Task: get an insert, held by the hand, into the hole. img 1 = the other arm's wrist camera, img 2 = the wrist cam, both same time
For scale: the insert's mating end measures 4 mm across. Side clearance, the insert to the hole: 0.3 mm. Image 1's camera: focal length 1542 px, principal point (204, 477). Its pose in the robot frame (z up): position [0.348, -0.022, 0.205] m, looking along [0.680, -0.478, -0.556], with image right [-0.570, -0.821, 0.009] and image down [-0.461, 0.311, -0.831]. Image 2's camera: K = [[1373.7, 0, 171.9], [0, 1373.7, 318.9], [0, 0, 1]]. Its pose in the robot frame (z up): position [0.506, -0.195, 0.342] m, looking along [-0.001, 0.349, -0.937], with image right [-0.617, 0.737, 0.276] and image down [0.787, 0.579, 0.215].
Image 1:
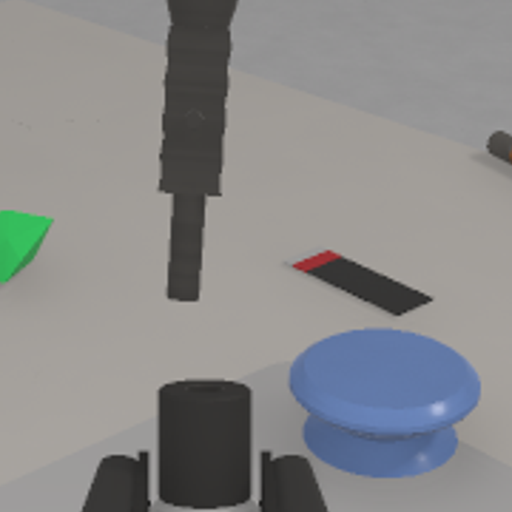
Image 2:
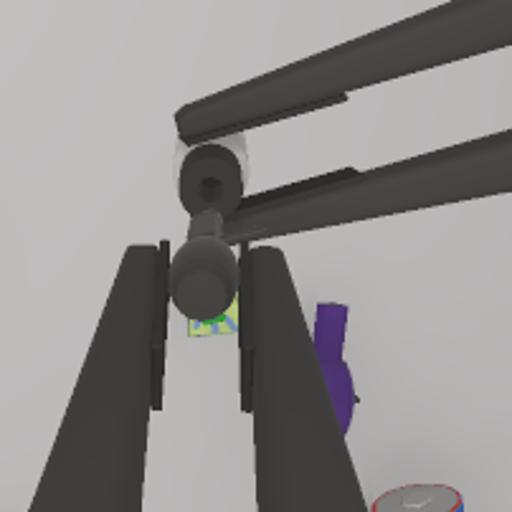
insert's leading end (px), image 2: (210, 220)
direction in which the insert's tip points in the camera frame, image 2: [0.05, -0.25, 0.97]
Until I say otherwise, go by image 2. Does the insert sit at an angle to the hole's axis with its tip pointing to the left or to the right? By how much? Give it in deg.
right, 1°
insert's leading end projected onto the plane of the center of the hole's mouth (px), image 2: (210, 205)
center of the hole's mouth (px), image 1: (204, 388)
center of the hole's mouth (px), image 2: (210, 190)
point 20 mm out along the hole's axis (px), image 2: (210, 217)
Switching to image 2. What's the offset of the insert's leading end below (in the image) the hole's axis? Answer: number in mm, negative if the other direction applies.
2.8
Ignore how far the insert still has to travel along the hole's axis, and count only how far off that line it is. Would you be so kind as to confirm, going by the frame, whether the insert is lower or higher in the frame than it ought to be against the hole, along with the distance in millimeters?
Lower, 2.8 mm
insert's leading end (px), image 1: (182, 298)
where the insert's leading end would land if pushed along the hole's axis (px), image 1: (183, 387)
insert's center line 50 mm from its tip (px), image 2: (202, 286)
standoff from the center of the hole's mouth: 11.1 mm
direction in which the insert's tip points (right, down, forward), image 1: [-0.07, 0.96, 0.26]
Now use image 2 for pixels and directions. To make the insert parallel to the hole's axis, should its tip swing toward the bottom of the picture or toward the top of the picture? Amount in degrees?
up, 4°
